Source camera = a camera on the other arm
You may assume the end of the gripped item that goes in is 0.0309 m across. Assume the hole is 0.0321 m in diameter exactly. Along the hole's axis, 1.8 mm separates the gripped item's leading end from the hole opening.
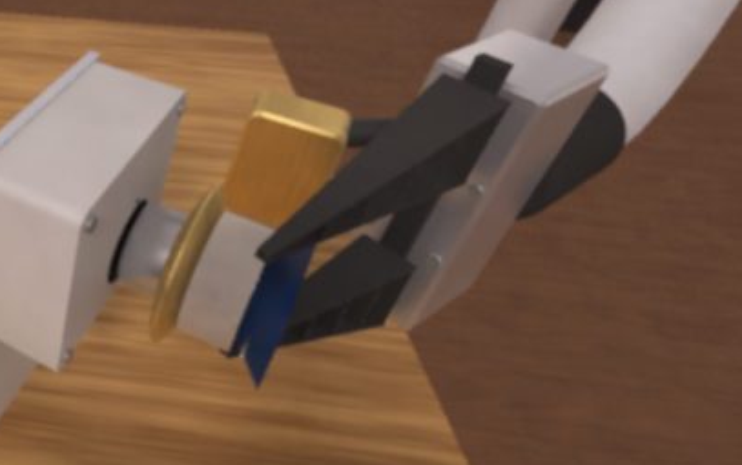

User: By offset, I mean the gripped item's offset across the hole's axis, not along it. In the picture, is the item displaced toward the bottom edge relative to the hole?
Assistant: No

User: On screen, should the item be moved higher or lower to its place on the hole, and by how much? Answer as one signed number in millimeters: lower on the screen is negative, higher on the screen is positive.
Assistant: -1.4 mm
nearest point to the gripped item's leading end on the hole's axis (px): (132,243)

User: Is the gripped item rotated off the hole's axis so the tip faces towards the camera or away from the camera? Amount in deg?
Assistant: 0°
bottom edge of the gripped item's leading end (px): (119,279)
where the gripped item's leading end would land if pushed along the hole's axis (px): (131,238)
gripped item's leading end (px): (135,240)

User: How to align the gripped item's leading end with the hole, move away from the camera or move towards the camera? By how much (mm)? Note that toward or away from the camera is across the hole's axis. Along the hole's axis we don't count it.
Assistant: Unclear from this view: somewhere between 7.0 mm towards and 7.0 mm away. A closer look or another angle would help.
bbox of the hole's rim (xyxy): [107, 199, 147, 283]
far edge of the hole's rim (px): (136,244)
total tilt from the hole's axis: 0°
